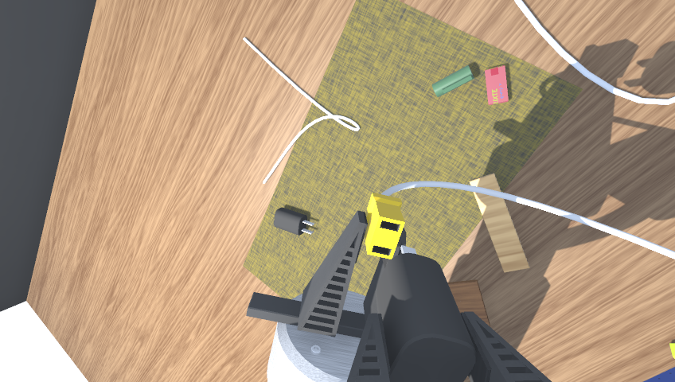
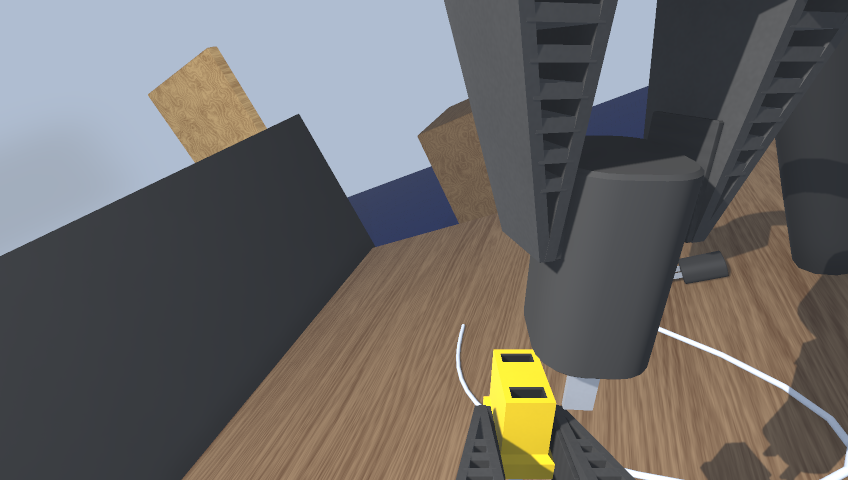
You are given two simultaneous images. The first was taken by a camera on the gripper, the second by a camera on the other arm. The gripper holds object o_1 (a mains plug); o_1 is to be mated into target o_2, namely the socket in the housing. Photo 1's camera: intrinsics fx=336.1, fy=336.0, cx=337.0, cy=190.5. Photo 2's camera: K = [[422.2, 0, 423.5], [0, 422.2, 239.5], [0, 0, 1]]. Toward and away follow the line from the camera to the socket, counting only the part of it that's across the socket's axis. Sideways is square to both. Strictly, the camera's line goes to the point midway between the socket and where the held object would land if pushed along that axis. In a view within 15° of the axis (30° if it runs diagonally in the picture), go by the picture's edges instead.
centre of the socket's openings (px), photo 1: x=385, y=238
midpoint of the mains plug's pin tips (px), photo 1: x=402, y=259
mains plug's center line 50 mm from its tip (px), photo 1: x=426, y=355
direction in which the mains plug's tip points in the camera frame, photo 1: [0.02, -0.41, 0.91]
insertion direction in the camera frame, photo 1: [0.01, -0.37, 0.93]
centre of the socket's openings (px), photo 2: x=522, y=374
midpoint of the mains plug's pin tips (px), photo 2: x=569, y=386
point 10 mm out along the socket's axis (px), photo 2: x=526, y=341
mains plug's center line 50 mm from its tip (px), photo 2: x=610, y=182
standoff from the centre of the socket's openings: 2 mm
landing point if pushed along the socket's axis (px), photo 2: x=568, y=394
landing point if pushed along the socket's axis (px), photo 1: x=401, y=256

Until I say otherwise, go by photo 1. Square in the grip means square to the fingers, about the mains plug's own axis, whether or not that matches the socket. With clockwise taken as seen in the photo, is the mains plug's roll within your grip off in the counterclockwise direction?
No

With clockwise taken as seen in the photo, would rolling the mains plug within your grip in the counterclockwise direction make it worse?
No

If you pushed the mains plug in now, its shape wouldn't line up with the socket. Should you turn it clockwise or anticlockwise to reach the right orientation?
Turn it anticlockwise.

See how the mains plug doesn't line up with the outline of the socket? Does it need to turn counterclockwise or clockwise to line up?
counterclockwise

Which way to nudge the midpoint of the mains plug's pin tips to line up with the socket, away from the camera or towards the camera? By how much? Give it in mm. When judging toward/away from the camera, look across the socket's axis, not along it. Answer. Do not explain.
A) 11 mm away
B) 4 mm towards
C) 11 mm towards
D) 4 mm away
C

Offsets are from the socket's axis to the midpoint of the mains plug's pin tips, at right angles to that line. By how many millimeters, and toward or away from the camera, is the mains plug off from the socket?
11 mm away from the camera.

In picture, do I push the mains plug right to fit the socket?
No

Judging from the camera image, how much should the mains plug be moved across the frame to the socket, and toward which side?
4 mm toward the left

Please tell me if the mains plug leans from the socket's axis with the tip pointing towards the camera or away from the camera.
towards

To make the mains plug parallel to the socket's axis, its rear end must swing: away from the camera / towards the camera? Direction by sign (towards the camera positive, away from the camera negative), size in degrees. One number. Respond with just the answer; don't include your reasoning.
2

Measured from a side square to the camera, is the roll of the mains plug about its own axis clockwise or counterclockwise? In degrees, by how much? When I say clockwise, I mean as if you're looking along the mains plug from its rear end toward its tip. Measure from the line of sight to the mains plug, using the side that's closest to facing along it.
clockwise, 34 degrees

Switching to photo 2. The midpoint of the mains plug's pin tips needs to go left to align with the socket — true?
yes

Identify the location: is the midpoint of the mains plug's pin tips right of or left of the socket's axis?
right
